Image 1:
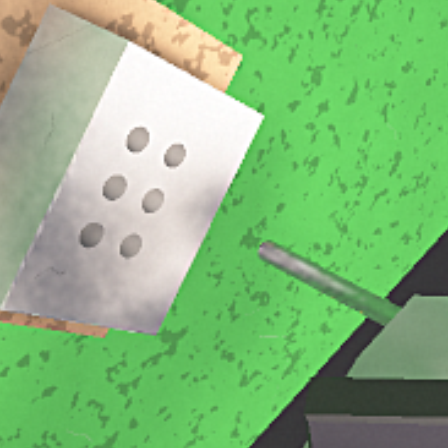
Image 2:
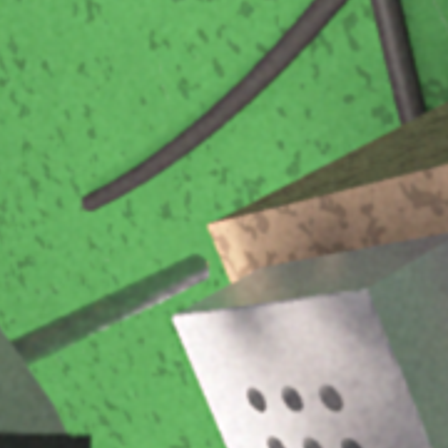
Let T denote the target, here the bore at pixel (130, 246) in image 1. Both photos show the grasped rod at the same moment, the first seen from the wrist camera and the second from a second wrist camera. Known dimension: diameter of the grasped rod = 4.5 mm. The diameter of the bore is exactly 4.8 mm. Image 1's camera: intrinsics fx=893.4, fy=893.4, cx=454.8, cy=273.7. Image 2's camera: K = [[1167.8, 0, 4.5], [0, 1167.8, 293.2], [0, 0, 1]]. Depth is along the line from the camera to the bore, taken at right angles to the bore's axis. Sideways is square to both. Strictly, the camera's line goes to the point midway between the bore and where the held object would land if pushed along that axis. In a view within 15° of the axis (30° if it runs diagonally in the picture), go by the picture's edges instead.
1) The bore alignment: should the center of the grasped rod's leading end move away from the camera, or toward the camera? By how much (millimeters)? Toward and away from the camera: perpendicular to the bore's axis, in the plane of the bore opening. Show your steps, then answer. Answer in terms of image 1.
Image 1: leading end at (263, 248), bore at (130, 246)
Image 2: leading end at (203, 265), bore at (330, 398)
Let g be the gap along the axis, d the offset away from image 1's camera, and s the offset downward in image 1
s ≈ -12.6 mm
In image 1 it looks 21.3 mm out along the axis: 0.71 g + 0.71 d + 0.04 s = 21.3
In image 2 it looks 4.3 mm out along the axis: 0.8 g - 0.3 d - 0.52 s = 4.3
Solving: g = 6.3 mm, d = 24.4 mm
Answer: 24.4 mm toward
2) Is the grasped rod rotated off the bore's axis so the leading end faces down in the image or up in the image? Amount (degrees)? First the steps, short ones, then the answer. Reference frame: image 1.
Leading end at (263, 248)
30 mm back along its center line: (377, 308)
If it were straight, that would be at (373, 311)
The difference has a component of 5.0 px up in the image
At about 5.28 px/mm, that's 5.0 / 5.28 = 0.9 mm
Its tail end leans asin(0.9 / 30) = 2° that way, so its leading end points down in the image
Answer: 2 degrees down
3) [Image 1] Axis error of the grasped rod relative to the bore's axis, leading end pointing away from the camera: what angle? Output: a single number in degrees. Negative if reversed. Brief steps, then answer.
Leading end at (263, 248)
30 mm back along its center line: (377, 308)
If it were straight, that would be at (373, 311)
The difference has a component of 2.1 px away from the camera
At about 2.66 px/mm, that's 2.1 / 2.66 = 0.8 mm
Its tail end leans asin(0.8 / 30) = 2° that way, so its leading end points toward the camera
Answer: -2
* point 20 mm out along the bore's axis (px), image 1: (204, 292)
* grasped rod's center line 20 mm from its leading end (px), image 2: (101, 314)
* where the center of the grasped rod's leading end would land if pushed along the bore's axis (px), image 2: (232, 249)
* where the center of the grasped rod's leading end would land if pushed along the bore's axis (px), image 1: (241, 236)
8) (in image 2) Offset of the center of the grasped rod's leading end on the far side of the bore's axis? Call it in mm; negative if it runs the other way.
1.2
